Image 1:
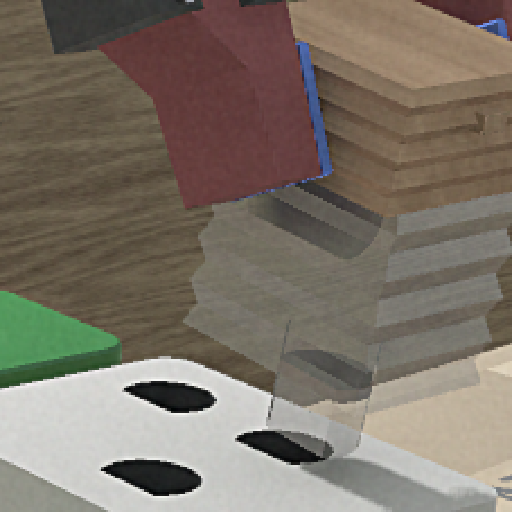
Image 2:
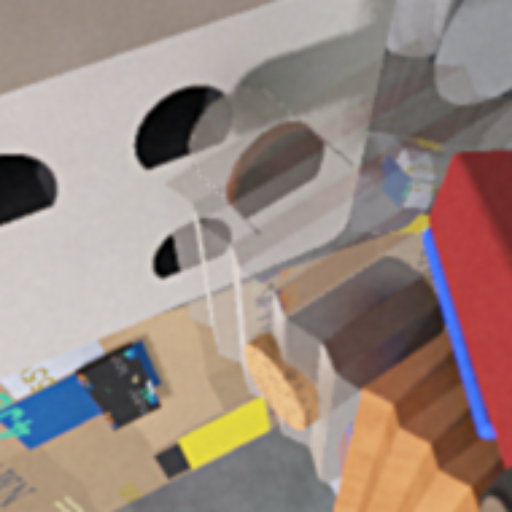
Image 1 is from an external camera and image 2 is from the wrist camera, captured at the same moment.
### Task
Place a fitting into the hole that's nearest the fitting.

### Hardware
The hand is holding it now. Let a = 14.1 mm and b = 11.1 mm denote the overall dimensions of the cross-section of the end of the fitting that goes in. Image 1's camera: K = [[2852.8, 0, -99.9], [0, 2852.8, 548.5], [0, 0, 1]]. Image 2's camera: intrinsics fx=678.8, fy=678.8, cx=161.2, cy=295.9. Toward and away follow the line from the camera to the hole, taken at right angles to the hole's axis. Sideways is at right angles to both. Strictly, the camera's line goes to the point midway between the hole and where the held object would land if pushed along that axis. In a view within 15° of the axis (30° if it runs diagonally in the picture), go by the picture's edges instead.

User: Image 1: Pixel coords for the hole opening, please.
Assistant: (283, 446)
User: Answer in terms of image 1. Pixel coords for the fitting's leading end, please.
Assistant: (311, 437)
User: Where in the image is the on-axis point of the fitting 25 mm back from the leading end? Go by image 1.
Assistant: (345, 282)
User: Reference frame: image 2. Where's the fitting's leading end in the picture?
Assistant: (230, 131)
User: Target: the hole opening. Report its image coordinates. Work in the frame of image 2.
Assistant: (184, 132)
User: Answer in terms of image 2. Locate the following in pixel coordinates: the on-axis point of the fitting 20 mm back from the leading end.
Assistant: (325, 220)
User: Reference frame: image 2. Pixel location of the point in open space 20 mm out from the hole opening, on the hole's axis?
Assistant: (253, 230)
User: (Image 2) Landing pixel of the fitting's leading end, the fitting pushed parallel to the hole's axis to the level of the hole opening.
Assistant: (219, 117)
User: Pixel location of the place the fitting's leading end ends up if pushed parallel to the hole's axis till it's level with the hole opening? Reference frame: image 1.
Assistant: (309, 457)
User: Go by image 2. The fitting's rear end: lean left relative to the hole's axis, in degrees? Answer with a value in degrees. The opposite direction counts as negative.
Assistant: -7
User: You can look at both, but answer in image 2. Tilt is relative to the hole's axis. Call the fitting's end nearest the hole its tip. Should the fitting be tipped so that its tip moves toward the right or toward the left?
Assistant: Its tip should move toward the right.
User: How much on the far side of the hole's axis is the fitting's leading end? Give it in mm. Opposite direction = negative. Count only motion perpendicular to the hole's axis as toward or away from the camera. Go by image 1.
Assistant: -3.7
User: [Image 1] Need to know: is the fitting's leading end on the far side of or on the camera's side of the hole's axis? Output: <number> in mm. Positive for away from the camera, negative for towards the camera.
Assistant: -3.7
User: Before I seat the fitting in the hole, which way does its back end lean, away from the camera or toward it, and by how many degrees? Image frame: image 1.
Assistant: Toward the camera, by 5 degrees.
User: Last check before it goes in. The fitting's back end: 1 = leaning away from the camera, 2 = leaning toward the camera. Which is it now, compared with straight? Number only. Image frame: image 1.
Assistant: 2
